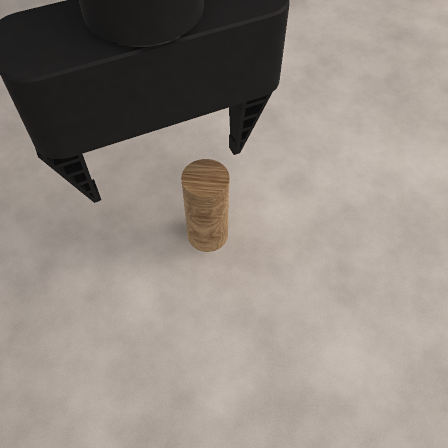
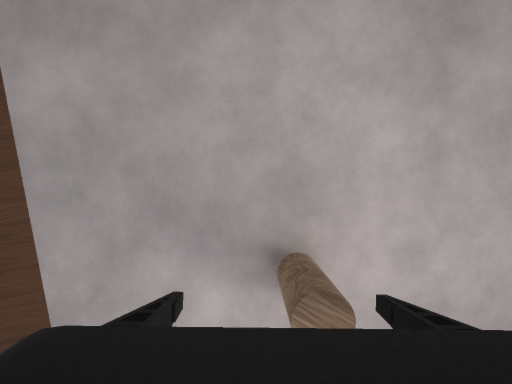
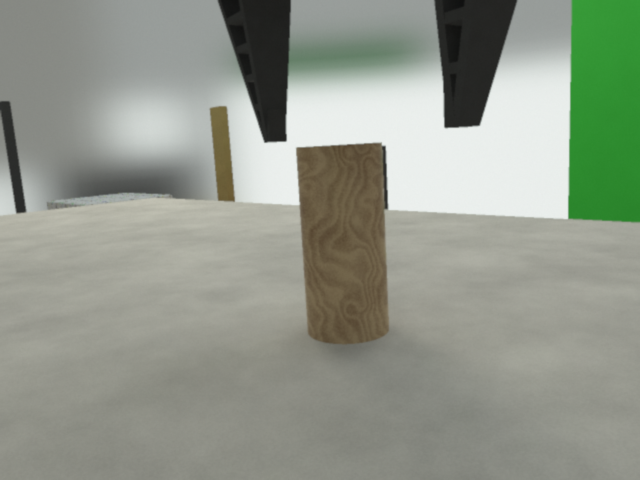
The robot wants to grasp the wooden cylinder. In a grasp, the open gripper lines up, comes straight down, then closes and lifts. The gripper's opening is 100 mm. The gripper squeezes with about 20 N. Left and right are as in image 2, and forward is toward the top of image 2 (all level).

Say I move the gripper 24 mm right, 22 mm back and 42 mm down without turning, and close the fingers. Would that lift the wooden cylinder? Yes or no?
Yes

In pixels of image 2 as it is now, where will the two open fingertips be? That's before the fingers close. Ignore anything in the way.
(234, 304) and (379, 305)

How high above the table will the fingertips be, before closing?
39 mm
